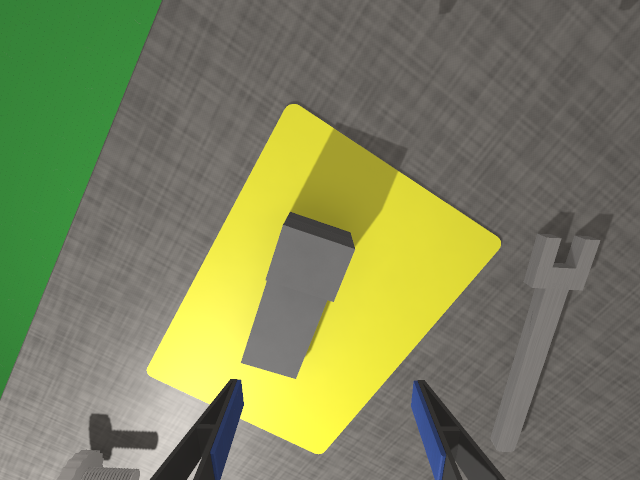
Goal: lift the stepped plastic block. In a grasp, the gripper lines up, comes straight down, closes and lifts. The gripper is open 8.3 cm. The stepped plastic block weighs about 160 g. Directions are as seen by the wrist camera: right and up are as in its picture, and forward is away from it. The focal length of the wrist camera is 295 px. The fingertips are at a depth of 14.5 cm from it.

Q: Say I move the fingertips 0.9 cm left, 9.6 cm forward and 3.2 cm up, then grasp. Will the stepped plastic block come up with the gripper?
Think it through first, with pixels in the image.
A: Open fingertips: (262, 292) and (363, 292)
Their height above the table: 1.9 cm
Way in: clear.
The fingers overlap it by 2.2 cm from their tips.
They only catch its edge, so the first finger pushes it aside.
Answer: No

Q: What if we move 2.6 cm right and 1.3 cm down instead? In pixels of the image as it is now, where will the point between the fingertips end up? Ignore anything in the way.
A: (380, 418)

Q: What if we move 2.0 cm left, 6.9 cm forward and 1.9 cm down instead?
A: (296, 369)
